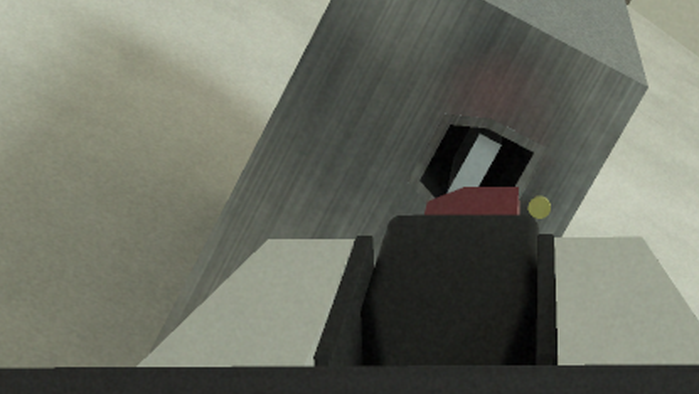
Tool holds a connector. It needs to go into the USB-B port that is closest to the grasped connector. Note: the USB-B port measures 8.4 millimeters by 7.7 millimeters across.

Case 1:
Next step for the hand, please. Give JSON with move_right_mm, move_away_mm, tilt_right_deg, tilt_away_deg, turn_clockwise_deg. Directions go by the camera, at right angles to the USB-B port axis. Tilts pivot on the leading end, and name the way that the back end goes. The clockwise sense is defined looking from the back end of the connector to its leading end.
{"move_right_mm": -0.8, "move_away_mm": -0.8, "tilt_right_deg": 0, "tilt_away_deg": -1, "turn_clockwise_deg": 29}
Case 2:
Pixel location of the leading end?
(474, 233)
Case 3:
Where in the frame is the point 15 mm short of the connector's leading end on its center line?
(462, 310)
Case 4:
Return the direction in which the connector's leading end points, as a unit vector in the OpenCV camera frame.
[0.03, -0.26, 0.97]
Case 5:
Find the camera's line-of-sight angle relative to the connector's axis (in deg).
21
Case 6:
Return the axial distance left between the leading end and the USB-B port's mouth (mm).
13
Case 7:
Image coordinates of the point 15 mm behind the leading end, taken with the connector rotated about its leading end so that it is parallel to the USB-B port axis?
(463, 308)
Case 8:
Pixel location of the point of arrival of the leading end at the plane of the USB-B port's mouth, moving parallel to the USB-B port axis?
(481, 182)
